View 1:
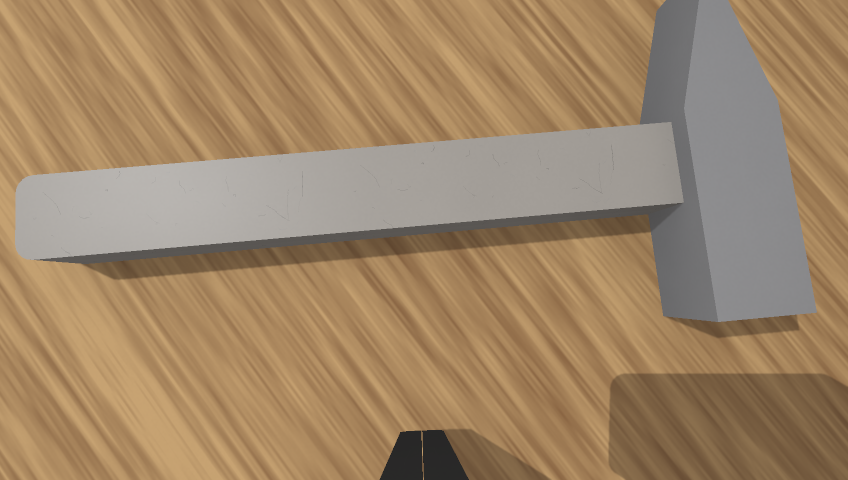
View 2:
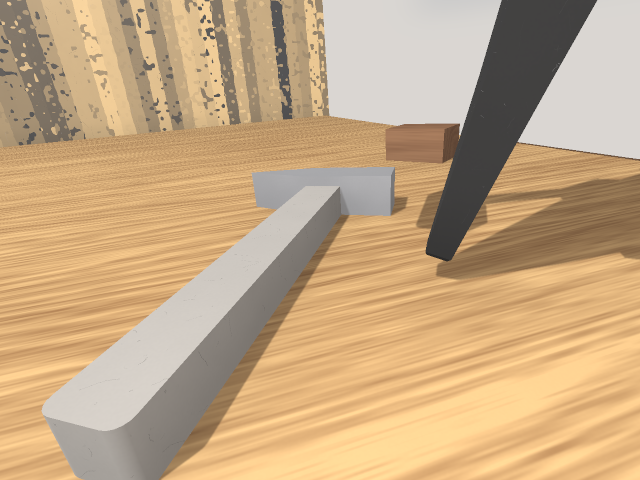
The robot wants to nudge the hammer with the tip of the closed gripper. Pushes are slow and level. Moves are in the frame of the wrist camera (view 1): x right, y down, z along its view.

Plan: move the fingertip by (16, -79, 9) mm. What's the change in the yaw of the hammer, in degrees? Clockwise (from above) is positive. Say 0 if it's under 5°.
21

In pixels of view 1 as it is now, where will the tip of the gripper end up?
(480, 147)
